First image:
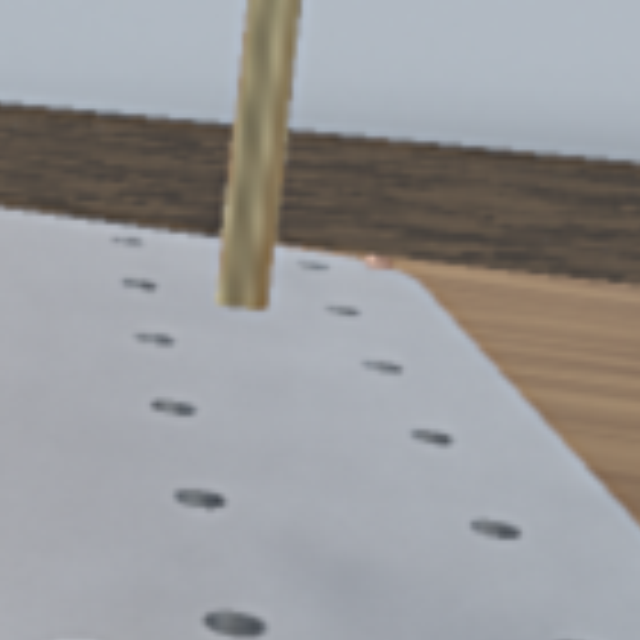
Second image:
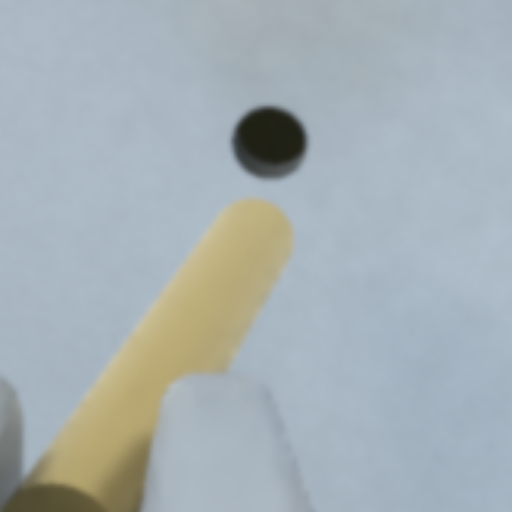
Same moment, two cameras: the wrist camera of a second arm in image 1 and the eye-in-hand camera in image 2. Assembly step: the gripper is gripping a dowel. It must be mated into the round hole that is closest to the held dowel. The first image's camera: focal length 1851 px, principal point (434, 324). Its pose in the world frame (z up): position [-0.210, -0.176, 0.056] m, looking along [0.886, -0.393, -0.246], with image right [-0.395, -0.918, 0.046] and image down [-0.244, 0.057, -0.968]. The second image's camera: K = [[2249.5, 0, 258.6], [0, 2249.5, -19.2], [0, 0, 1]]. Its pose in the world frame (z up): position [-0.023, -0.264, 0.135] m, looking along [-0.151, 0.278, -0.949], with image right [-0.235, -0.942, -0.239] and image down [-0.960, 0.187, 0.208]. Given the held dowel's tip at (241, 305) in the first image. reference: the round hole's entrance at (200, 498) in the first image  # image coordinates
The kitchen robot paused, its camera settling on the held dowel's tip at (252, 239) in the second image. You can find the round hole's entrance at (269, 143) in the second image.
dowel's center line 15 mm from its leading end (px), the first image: (259, 137)
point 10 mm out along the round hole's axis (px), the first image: (217, 394)
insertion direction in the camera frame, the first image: [-0.18, 0.96, 0.21]
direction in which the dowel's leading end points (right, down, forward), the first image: [-0.12, 0.98, 0.14]
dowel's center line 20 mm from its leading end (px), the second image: (191, 335)
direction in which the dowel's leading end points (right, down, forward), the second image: [0.15, -0.12, 0.98]
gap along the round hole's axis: 19 mm
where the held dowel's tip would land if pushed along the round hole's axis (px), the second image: (282, 149)
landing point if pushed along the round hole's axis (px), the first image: (209, 501)

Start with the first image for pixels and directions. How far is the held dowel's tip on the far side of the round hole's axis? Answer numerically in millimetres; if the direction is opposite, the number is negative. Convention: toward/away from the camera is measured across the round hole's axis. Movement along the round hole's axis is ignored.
0

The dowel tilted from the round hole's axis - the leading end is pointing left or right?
right

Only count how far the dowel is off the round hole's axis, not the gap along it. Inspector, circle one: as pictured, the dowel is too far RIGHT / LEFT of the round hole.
Right

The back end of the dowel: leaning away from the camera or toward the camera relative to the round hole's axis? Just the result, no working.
away

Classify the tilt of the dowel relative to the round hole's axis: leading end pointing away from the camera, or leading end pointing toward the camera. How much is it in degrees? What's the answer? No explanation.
5° toward

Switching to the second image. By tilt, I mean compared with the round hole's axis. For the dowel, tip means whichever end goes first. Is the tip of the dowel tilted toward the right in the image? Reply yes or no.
yes
